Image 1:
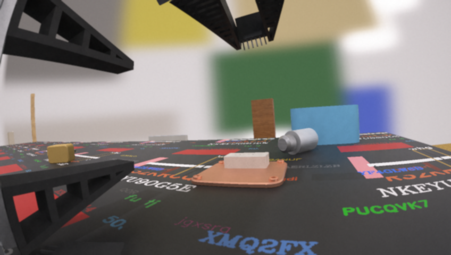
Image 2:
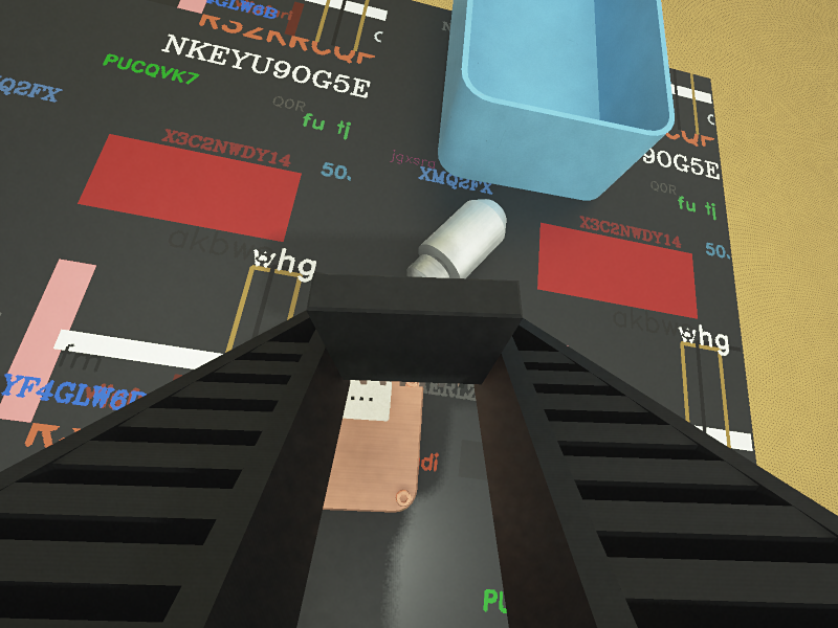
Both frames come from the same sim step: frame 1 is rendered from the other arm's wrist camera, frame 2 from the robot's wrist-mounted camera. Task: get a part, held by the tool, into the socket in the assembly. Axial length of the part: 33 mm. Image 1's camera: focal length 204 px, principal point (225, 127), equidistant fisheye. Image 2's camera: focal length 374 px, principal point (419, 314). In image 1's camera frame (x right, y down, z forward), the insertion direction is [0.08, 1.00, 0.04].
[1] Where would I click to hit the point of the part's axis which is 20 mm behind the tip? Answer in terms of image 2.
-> (413, 341)
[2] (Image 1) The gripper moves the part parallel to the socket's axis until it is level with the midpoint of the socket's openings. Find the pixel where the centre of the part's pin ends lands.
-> (264, 154)
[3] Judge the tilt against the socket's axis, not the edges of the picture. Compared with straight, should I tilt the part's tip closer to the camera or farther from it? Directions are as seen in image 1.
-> Farther from the camera.
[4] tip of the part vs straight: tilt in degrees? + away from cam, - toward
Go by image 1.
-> -12°
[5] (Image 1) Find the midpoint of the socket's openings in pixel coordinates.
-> (246, 154)
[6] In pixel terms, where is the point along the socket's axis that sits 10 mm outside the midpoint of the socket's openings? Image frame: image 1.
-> (245, 141)
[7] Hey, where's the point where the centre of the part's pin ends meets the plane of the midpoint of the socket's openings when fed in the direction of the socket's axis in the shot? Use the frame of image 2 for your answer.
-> (384, 402)
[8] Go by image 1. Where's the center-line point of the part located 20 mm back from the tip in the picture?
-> (250, 27)
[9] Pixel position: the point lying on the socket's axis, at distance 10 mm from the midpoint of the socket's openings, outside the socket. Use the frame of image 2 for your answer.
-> (347, 396)
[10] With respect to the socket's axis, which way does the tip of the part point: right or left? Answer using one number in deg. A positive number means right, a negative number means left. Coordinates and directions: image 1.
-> 5
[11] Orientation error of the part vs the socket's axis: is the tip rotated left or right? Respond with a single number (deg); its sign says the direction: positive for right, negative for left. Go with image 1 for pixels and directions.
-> 5
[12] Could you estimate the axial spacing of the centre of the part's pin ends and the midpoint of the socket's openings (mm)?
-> 83
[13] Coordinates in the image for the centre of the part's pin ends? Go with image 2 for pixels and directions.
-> (412, 383)
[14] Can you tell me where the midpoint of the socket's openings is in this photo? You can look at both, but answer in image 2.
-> (348, 397)
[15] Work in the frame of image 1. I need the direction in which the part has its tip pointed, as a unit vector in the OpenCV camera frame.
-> [0.13, 0.97, -0.18]
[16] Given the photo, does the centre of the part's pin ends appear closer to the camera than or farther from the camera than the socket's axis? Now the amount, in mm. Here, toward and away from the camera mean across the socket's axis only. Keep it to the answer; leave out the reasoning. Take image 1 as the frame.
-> 4 mm closer
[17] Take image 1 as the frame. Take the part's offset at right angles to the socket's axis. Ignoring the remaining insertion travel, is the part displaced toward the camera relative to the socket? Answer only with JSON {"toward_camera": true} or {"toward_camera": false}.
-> {"toward_camera": true}
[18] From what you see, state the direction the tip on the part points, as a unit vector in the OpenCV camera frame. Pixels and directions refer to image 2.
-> [-0.03, 0.45, 0.89]
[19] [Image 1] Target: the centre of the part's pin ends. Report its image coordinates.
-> (255, 46)
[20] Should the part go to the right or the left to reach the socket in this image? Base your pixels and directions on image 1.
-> The left
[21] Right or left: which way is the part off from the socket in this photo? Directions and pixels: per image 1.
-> It's off to the right.
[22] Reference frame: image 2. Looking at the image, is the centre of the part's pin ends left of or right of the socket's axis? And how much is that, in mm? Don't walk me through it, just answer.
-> 14 mm right
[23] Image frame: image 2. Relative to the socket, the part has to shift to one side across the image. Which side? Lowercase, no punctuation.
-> left
